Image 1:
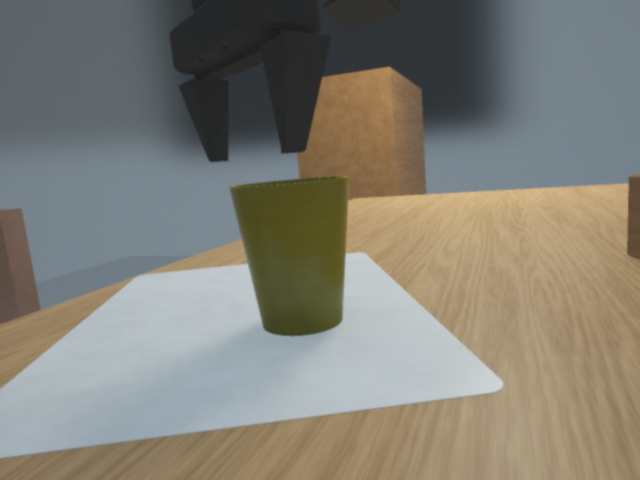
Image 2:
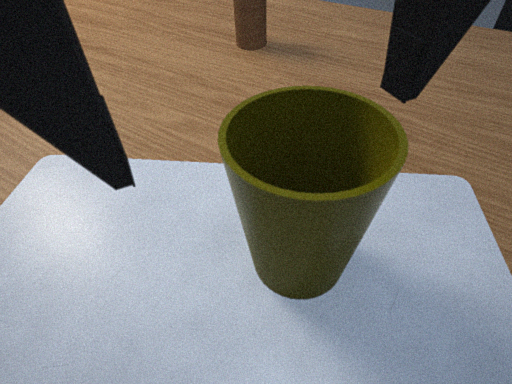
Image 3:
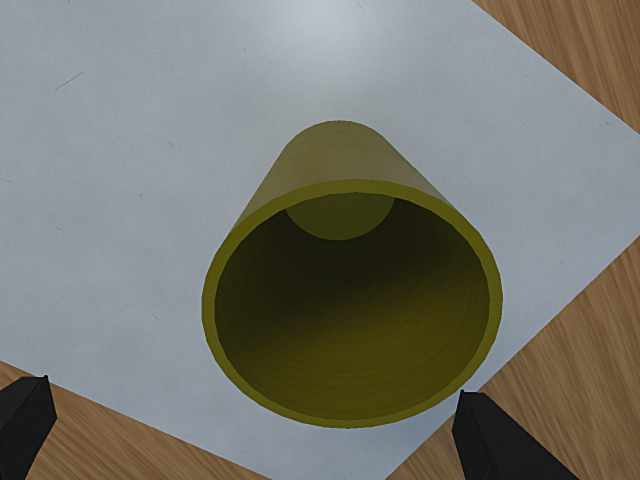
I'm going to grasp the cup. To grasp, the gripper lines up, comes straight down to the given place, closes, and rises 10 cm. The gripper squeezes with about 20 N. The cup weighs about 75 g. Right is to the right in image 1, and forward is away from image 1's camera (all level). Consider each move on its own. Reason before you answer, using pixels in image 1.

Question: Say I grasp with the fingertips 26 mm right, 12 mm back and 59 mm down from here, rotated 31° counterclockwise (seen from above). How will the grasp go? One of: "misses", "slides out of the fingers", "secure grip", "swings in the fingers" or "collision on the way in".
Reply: Open fingertips: [233, 241] and [366, 239]
Their height above the table: 59 mm
Way in: clear.
The fingers overlap it by 41 mm from their tips.
Width at the pads: 79 mm
Once gripped, the pads press on it head-on.
Weight: about 75 g
Center of mass: [296, 256], 2 mm horizontally from the middle of where it's gripped
The pads can hold that.
Answer: secure grip

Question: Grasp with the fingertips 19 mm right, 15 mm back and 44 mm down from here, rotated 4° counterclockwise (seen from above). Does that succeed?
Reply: Open fingertips: [244, 218] and [333, 223]
Their height above the table: 74 mm
Way in: clear.
The fingers overlap it by 26 mm from their tips.
Width at the pads: 79 mm
Once gripped, the pads press on it about 5° from head-on.
Weight: about 75 g
Center of mass: [296, 256], 7 mm horizontally from the middle of where it's gripped
The pads can hold that.
Answer: Yes

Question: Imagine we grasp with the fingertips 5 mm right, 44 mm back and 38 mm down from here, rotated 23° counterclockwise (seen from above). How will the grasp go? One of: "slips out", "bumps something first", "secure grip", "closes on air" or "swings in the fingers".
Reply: Open fingertips: [197, 219] and [328, 217]
Their height above the table: 80 mm
Way in: clear.
The fingers overlap it by 20 mm from their tips.
They meet a corner or a slope.
That's too steep for friction to hold.
Answer: slips out

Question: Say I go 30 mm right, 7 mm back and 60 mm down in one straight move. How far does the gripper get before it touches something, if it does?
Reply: Path of the gripper's tip: [251, 157] to [301, 239]
Height above the table: 118 mm to 59 mm
After 21 mm, a finger hits the cup at [299, 183].
Answer: About 21 mm

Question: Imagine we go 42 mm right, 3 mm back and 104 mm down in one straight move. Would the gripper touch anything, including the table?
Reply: Path of the gripper's tip: [251, 157] to [323, 297]
Height above the table: 118 mm to 14 mm
After 21 mm, a finger hits the cup at [299, 183].
Answer: Yes.

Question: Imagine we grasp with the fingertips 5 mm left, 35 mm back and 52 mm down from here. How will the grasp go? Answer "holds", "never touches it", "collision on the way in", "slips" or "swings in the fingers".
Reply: Open fingertips: [212, 233] and [287, 246]
Their height above the table: 66 mm
Way in: clear.
The fingers overlap it by 34 mm from their tips.
They meet a corner or a slope.
That's too steep for friction to hold.
Answer: slips

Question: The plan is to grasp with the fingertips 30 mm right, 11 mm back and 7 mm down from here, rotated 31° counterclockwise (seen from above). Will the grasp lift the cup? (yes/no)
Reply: Open fingertips: [230, 169] and [366, 157]
Their height above the table: 111 mm
Way in: clear.
Between the pads: nothing. They close 11 mm short of it.
Answer: no

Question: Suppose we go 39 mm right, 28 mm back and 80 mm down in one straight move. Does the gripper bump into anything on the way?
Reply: Path of the gripper's tip: [251, 157] to [315, 272]
Height above the table: 118 mm to 39 mm
After 22 mm, a finger hits the cup at [316, 181].
Answer: Yes
